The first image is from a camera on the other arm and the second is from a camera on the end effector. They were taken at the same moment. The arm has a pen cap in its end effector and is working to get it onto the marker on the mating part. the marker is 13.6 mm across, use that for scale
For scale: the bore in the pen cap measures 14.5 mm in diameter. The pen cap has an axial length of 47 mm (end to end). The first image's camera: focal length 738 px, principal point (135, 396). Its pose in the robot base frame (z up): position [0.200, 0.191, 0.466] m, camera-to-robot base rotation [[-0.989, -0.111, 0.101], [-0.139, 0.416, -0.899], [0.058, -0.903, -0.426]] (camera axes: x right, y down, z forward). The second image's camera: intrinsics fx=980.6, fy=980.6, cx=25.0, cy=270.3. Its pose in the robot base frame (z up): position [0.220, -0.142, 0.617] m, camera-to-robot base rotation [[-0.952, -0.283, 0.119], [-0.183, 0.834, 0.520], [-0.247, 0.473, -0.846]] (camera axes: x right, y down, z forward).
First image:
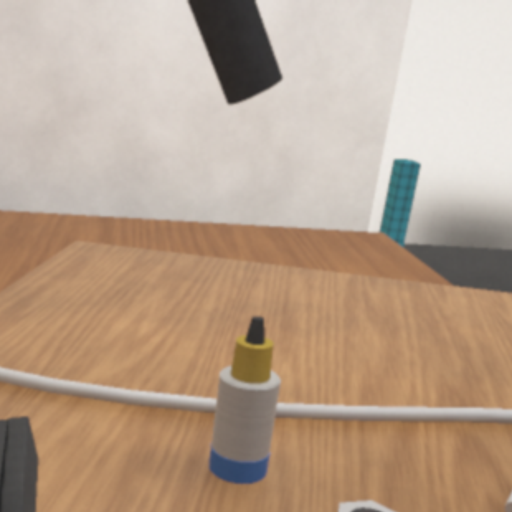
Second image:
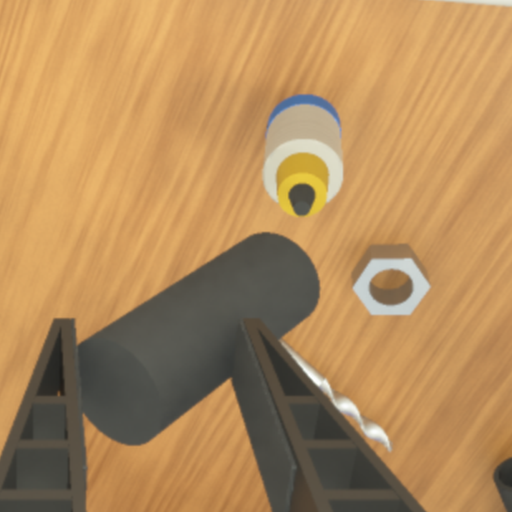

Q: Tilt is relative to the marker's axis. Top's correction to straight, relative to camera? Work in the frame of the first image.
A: 7° away from the camera.
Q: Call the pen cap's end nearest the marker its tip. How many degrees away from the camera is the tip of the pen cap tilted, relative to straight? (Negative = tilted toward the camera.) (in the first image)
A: 7°
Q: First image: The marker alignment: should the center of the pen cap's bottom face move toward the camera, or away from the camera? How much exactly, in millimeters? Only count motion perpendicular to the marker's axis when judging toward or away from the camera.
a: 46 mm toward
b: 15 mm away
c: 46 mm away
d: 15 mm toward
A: d
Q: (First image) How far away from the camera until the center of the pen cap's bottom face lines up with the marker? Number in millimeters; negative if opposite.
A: -15
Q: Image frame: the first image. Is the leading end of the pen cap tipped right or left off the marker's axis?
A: Right
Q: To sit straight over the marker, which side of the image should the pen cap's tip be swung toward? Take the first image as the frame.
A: Left
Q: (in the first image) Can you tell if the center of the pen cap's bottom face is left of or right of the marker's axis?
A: Left
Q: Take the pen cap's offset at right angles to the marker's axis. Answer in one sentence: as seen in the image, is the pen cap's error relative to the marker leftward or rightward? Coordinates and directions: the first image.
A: Its error is leftward.
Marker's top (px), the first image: (258, 317)
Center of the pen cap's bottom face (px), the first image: (255, 91)
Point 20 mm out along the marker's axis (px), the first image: (266, 257)
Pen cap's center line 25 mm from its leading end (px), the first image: (224, 8)
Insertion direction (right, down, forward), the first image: [-0.06, 0.90, 0.43]
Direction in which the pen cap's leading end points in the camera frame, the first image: [0.43, 0.80, 0.41]
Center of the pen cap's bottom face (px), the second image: (275, 278)
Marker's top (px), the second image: (301, 209)
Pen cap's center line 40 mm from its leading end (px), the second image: (141, 372)
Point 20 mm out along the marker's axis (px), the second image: (301, 245)
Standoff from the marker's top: 67 mm
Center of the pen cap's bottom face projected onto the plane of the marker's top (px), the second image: (284, 143)
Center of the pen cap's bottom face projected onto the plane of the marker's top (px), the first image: (230, 301)
